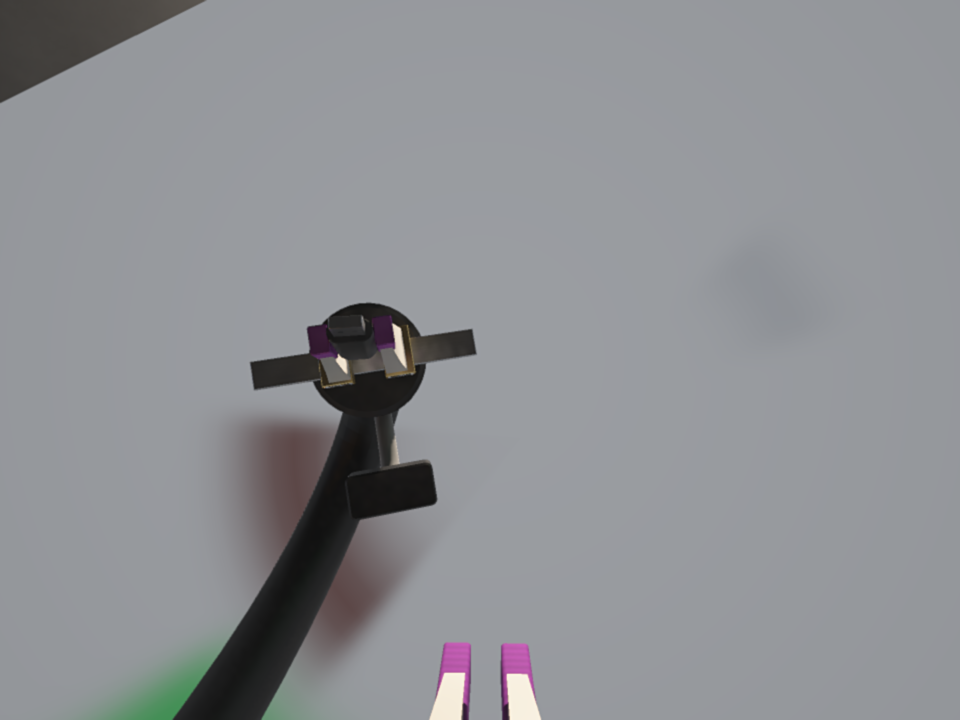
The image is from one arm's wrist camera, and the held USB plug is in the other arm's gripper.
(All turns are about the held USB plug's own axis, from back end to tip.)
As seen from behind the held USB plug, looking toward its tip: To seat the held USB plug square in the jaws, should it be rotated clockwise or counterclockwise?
Clockwise

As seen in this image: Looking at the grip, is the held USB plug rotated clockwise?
Yes

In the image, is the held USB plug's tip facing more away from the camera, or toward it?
Toward

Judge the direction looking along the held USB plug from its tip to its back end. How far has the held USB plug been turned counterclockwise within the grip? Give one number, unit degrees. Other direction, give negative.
-5
